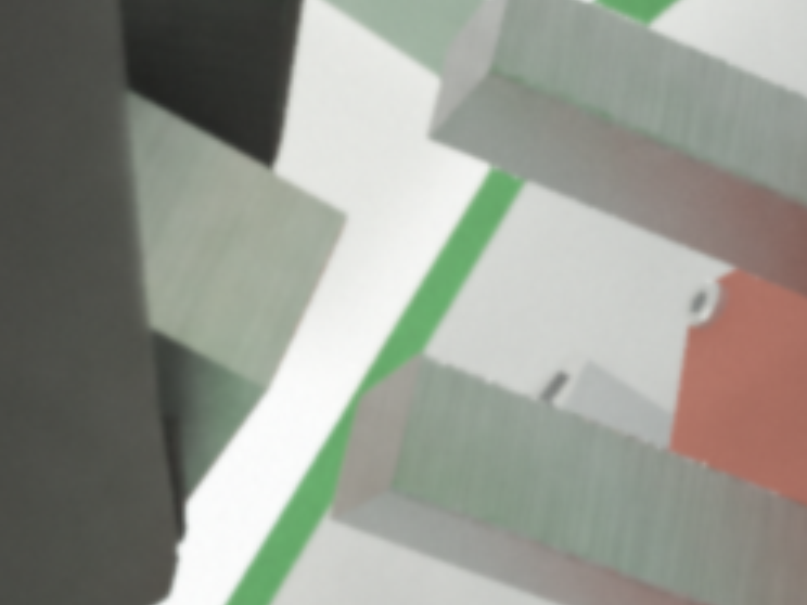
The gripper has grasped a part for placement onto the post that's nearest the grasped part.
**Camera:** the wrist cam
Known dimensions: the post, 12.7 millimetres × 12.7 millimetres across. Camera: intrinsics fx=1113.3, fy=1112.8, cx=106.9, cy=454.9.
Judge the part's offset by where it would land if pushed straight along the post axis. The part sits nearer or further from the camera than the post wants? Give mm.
Nearer, 3 mm.
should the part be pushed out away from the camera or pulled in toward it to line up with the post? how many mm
pushed out away from the camera, 3 mm
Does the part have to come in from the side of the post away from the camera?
No
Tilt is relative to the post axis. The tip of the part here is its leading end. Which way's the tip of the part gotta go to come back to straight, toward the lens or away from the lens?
Away
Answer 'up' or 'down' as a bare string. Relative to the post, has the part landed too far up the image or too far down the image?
up
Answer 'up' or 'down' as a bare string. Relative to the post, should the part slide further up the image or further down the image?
down
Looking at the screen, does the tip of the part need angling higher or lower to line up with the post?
Higher
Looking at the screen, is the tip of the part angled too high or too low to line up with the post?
Too low
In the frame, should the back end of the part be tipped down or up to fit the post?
down
